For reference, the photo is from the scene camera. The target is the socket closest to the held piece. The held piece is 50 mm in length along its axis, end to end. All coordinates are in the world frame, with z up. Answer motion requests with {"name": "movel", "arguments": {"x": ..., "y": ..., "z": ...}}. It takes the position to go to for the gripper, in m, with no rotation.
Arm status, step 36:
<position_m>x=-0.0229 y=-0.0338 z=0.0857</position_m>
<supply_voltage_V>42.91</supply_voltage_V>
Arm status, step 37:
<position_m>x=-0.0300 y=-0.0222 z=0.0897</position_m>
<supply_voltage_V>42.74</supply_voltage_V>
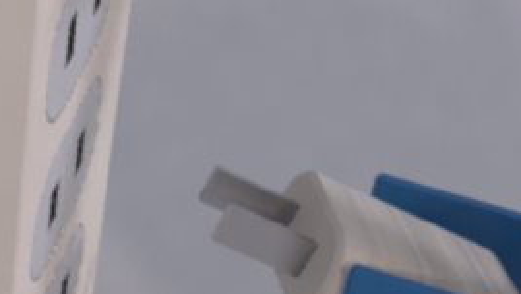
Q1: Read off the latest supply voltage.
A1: 42.74 V

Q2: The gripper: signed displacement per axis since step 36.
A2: x=-0.0071 y=0.0116 z=0.0040

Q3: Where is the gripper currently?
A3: x=-0.0300 y=-0.0222 z=0.0897
